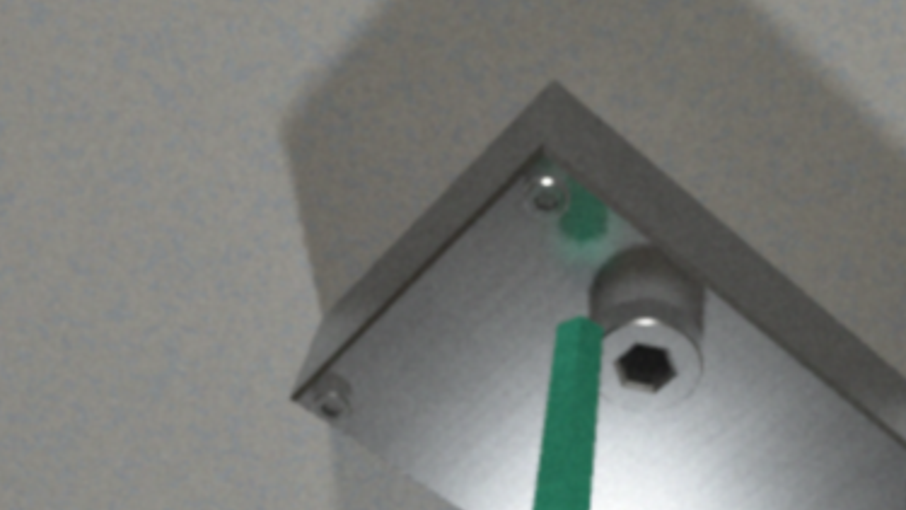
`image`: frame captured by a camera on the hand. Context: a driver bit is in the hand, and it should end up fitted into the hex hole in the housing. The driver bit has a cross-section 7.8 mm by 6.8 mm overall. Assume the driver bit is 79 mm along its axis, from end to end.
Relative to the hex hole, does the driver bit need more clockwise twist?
No.
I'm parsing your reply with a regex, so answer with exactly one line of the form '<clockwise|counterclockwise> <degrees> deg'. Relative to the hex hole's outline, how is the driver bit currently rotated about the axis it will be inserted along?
clockwise 20 deg
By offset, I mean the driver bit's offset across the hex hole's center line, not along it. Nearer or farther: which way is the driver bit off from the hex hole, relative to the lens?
Nearer
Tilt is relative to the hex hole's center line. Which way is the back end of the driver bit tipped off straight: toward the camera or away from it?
The back end is tipped toward the camera.
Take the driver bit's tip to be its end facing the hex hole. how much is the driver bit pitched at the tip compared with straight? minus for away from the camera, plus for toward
-2°
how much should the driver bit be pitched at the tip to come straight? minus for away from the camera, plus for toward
+2°
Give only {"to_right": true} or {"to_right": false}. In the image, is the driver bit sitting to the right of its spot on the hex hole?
{"to_right": false}
